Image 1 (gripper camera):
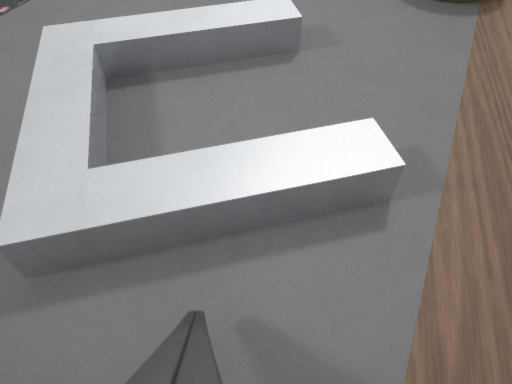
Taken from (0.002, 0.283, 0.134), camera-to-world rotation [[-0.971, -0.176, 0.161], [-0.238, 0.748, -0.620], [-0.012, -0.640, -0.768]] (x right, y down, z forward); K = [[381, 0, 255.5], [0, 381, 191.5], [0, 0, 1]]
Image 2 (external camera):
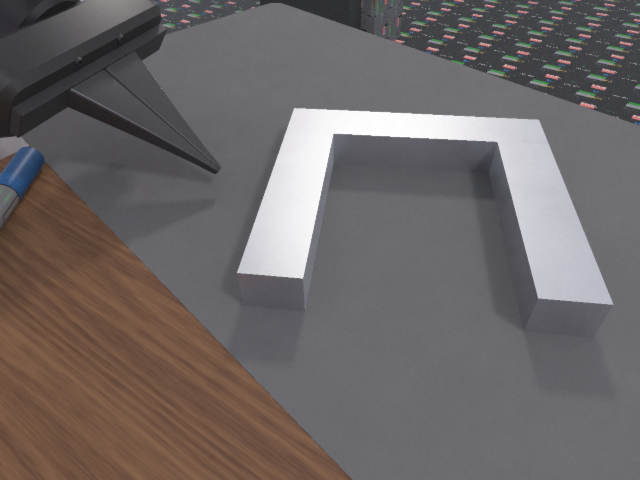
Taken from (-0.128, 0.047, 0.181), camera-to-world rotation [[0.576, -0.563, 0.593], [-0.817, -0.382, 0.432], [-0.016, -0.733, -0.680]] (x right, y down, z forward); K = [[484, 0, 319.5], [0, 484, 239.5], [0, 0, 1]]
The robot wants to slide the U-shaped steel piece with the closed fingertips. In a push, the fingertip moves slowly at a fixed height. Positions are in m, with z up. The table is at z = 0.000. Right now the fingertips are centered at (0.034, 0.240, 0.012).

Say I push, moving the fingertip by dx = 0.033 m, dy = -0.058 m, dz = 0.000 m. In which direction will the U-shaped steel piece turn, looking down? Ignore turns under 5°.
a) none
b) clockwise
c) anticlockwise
a
